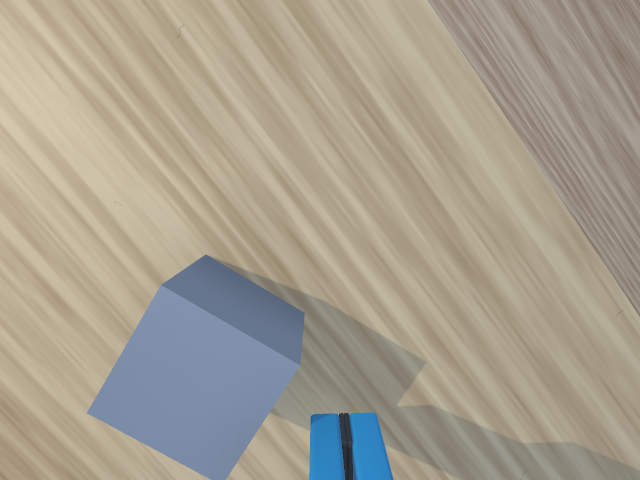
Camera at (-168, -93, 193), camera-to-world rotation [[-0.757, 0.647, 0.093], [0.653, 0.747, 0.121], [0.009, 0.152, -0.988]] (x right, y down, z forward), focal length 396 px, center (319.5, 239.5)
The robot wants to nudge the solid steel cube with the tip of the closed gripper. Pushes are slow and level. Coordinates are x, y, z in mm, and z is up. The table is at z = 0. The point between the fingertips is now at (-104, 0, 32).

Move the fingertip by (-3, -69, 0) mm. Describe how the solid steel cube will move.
It slides, and turns counterclockwise by about 45° (seen from above).

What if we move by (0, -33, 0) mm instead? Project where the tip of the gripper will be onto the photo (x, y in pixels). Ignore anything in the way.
(295, 381)

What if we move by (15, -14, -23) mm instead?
(300, 403)
